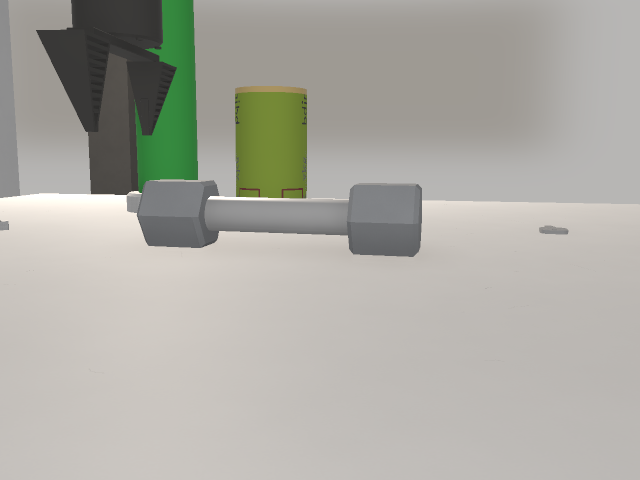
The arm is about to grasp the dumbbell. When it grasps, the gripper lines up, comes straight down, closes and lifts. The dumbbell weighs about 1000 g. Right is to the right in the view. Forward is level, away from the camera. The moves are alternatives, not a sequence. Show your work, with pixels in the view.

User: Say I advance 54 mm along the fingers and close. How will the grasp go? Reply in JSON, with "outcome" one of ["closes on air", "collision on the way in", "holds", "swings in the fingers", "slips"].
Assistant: Open fingertips: (98, 218) and (147, 206)
Their height above the table: 23 mm
Way in: clear.
Between the pads: nothing. They close 11 mm to the side of it.
Answer: {"outcome": "closes on air"}

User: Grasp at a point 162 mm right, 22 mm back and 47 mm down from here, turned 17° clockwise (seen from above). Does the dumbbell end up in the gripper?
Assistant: Open fingertips: (335, 212) and (377, 201)
Their height above the table: 30 mm
Way in: clear.
The fingers overlap it by 15 mm from their tips.
They meet a corner or a slope.
That's too steep for friction to hold.
Answer: No.

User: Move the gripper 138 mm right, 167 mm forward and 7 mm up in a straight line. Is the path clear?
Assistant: Path of the gripper's tip: (122, 133) to (321, 131)
Height above the table: 77 mm to 85 mm
After 76 mm, a finger hits the can at (241, 87).
Answer: No.

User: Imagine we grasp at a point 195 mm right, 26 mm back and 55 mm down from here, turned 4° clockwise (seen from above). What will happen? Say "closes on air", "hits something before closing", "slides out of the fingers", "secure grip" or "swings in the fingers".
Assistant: Open fingertips: (405, 227) and (408, 213)
Their height above the table: 22 mm
Way in: clear.
The fingers overlap it by 23 mm from their tips.
Width at the pads: 51 mm
Once gripped, the pads press on it head-on.
Weight: about 1000 g
Center of mass: (280, 215), 86 mm horizontally from the middle of where it's gripped
That's more twist than the pads can resist.
Answer: swings in the fingers

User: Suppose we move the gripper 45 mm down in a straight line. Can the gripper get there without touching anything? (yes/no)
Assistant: Path of the gripper's tip: (122, 133) to (124, 199)
Height above the table: 77 mm to 32 mm
Nothing is in the way.
Answer: yes

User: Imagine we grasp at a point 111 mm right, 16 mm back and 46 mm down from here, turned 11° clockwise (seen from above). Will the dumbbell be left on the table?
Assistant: Open fingertips: (257, 208) and (301, 198)
Their height above the table: 31 mm
Way in: clear.
The fingers overlap it by 3 mm from their tips.
They meet a corner or a slope.
That's too steep for friction to hold.
Answer: Yes

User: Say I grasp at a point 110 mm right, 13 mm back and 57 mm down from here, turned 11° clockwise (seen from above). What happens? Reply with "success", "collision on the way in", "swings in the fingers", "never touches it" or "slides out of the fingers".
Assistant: Open fingertips: (255, 226) and (299, 213)
Their height above the table: 20 mm
Way in: clear.
The fingers overlap it by 15 mm from their tips.
Width at the pads: 24 mm
Once gripped, the pads press on it about 5° from head-on.
Weight: about 1000 g
Center of mass: (280, 215), 1 mm horizontally from the middle of where it's gripped
The pads can hold that.
Answer: success

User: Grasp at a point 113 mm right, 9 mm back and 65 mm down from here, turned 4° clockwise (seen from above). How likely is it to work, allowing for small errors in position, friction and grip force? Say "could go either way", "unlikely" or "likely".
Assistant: Open fingertips: (269, 237) and (297, 222)
Their height above the table: 13 mm
Way in: clear.
The fingers overlap it by 22 mm from their tips.
Width at the pads: 23 mm
Once gripped, the pads press on it head-on.
Weight: about 1000 g
Center of mass: (280, 215), 2 mm horizontally from the middle of where it's gripped
The pads can hold that.
Answer: likely
